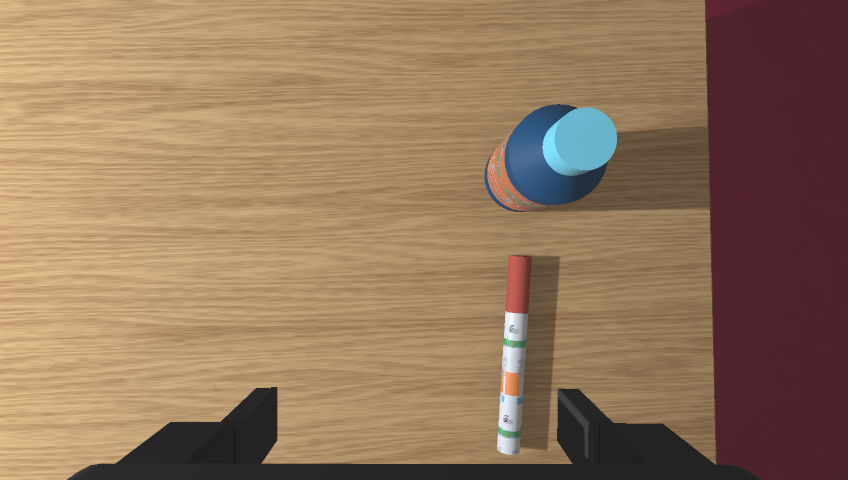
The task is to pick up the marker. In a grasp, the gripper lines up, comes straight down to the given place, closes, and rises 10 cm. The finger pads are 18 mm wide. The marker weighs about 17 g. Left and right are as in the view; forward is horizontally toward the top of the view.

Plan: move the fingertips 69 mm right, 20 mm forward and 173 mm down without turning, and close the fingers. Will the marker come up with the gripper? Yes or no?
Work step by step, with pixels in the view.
Open fingertips: (449, 289) and (579, 290)
Their height above the table: 6 mm
Way in: clear.
The fingers overlap it by 10 mm from their tips.
Width at the pads: 16 mm
Once gripped, the pads press on it head-on.
Weight: about 17 g
Center of mass: (514, 352), 45 mm horizontally from the middle of where it's gripped
The pads can hold that.
Answer: Yes
